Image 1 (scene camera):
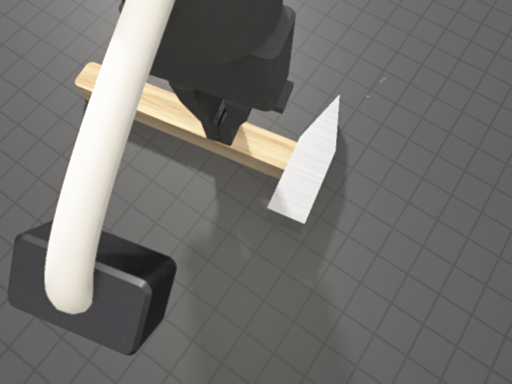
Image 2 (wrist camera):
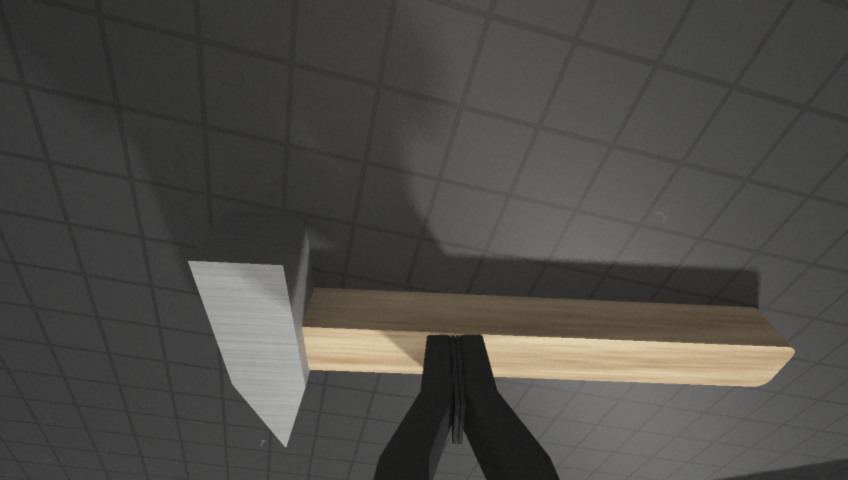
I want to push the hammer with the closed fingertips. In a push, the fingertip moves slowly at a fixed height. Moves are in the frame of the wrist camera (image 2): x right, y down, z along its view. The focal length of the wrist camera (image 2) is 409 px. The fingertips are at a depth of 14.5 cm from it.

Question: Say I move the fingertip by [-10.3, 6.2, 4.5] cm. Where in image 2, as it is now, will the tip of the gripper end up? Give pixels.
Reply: [224, 460]

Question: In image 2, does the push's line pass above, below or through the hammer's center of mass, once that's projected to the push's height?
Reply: Below it

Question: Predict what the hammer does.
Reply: It slides, and turns clockwise by about 15° (seen from above).
